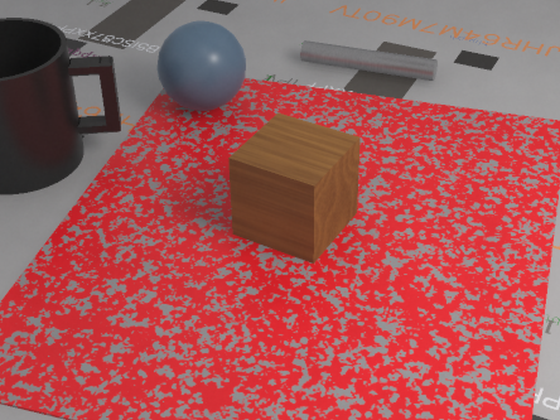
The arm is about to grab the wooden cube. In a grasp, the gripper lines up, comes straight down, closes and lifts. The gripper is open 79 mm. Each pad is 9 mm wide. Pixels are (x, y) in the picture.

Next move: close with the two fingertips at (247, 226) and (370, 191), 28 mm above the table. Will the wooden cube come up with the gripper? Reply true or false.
false
